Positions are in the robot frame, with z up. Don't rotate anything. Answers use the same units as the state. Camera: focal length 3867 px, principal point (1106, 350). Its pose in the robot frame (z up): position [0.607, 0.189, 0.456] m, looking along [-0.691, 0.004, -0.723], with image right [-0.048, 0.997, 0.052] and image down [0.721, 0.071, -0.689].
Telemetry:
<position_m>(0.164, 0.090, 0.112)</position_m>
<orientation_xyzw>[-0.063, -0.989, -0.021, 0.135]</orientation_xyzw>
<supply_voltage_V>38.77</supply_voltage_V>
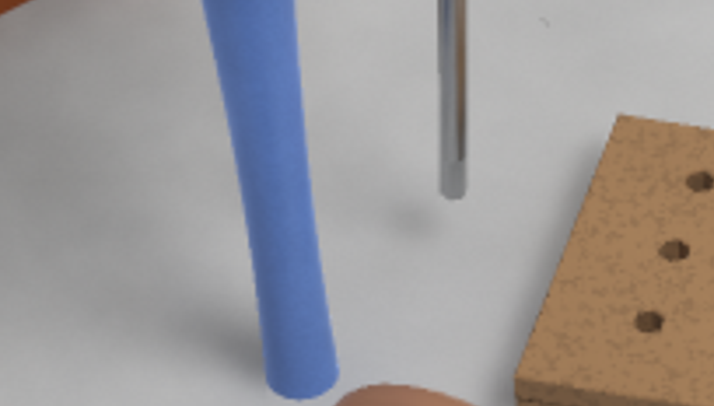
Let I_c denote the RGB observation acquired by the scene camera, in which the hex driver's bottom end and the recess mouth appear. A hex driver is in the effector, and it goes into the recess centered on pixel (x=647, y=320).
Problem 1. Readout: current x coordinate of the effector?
0.164 m
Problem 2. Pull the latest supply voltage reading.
38.77 V
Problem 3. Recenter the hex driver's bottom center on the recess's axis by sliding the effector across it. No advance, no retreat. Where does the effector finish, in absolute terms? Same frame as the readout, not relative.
(0.189, 0.125, 0.112)
